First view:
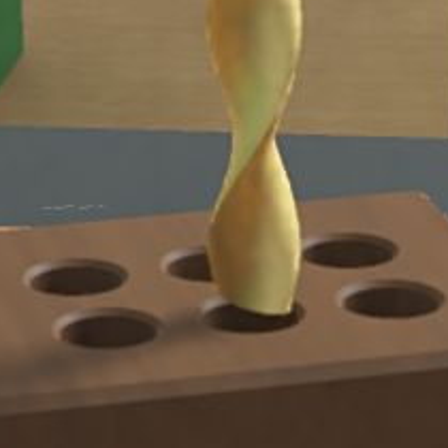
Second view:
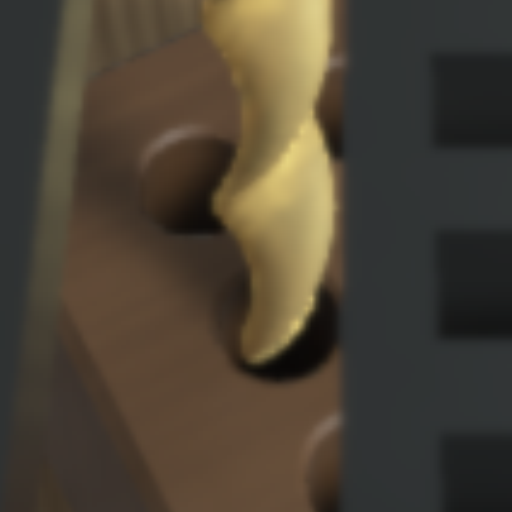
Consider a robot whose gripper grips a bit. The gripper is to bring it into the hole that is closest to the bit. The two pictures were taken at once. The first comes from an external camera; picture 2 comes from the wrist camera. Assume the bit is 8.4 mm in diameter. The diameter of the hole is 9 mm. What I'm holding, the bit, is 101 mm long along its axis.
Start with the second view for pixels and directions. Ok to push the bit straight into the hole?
Yes. It's lined up and straight, so slide it straight in.
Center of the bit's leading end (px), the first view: (253, 300)
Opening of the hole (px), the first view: (250, 313)
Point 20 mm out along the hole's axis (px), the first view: (250, 103)
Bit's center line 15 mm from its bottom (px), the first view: (253, 144)
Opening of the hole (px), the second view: (279, 320)
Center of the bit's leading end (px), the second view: (278, 314)
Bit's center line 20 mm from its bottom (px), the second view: (271, 155)
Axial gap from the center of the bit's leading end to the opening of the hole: 1 mm
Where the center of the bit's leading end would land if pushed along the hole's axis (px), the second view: (279, 323)
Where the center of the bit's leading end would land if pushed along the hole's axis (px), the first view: (253, 313)
